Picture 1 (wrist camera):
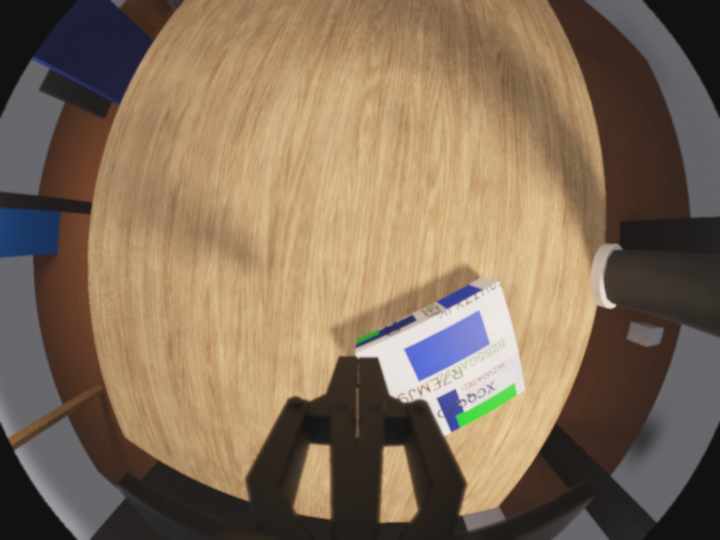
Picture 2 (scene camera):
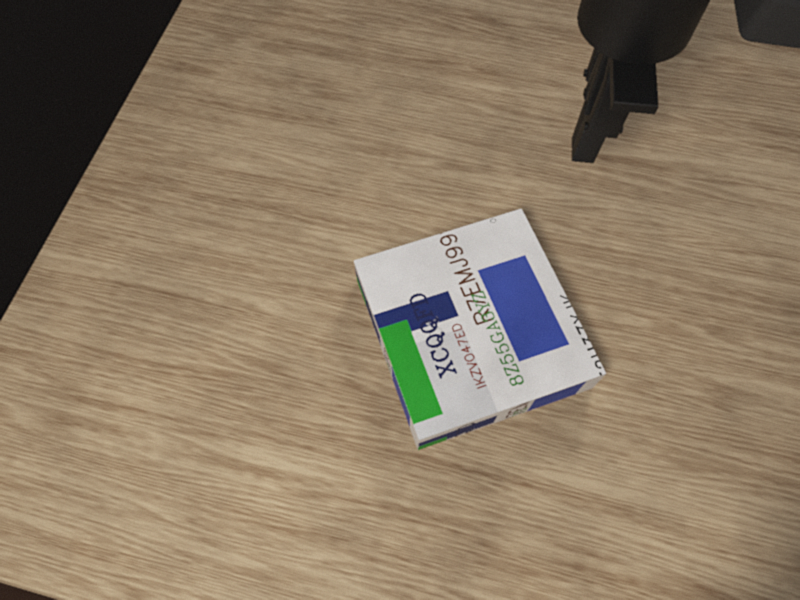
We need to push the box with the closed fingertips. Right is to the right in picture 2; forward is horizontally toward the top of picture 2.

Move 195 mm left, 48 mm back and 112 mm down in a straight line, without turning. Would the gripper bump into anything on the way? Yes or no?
Yes
